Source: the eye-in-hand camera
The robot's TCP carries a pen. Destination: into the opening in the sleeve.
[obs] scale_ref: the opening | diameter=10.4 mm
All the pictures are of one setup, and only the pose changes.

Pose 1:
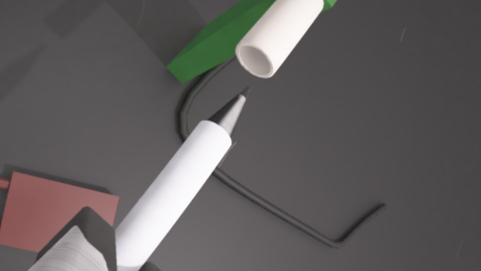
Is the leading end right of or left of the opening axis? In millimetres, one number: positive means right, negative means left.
3
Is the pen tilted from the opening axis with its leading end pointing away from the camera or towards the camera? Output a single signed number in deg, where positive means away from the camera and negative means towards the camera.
5
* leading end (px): x=249, y=87
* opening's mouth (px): x=254, y=60

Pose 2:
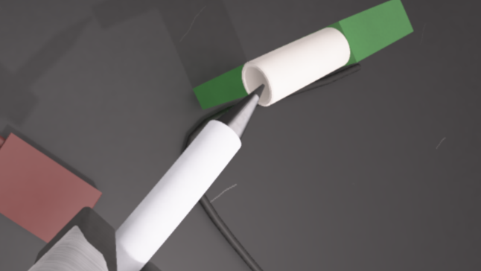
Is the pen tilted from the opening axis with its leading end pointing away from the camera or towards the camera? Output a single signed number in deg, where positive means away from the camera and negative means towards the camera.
2
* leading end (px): x=263, y=85
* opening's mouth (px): x=256, y=84
